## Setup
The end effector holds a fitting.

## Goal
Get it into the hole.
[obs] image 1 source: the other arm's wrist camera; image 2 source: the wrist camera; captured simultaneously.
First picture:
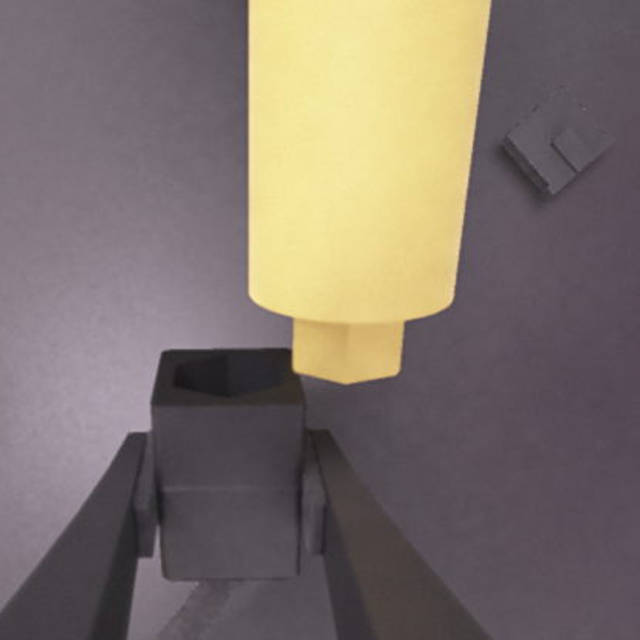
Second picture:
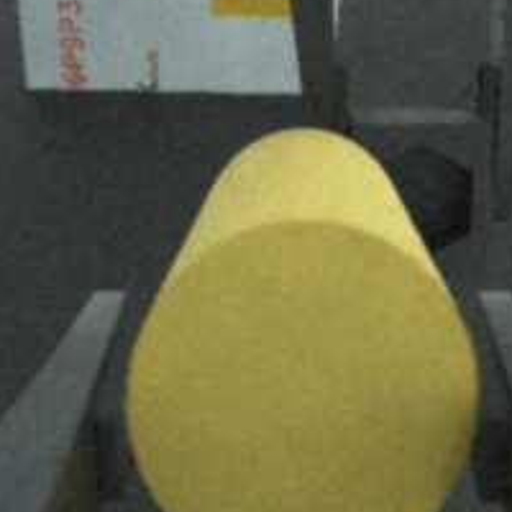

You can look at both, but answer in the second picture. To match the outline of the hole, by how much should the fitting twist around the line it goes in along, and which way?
Anticlockwise, 8°.
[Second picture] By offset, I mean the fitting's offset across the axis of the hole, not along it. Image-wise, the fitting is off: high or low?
Low
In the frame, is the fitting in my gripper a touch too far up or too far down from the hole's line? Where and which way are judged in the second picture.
down
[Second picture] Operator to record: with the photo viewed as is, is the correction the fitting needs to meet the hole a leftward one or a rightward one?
Rightward
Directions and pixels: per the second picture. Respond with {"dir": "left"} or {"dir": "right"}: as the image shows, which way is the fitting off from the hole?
{"dir": "left"}
